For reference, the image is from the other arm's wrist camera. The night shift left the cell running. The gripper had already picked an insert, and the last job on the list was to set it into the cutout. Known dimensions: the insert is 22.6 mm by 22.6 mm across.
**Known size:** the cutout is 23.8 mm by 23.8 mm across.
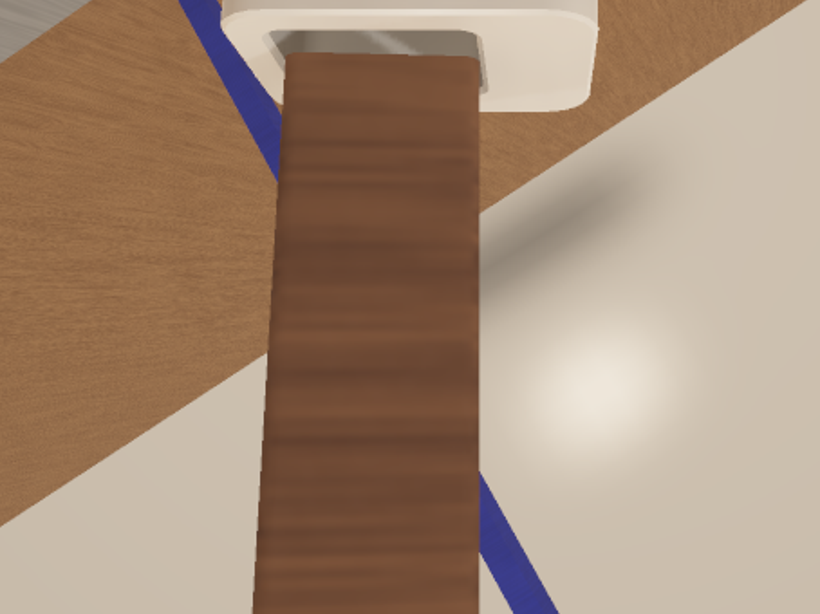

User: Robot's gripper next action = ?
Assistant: Swing the insert's back end 2° to the far side, pivoting on its leading end. Roll it 6° counterclockwise, as seen from its back end. Move the insert 3.7 mm to the near side. Then push it straight in.

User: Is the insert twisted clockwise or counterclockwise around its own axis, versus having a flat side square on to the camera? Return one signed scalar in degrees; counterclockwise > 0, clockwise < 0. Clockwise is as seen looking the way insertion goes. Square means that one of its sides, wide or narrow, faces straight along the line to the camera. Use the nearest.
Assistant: 1
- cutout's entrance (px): [382, 66]
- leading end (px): [384, 87]
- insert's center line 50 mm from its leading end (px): [371, 512]
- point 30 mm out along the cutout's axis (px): [371, 313]
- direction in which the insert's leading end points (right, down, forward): [-0.02, -0.94, 0.34]
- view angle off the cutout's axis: 71°
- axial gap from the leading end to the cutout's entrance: 1.5 mm
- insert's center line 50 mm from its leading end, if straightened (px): [366, 512]
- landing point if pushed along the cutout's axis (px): [384, 75]
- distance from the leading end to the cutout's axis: 3.8 mm
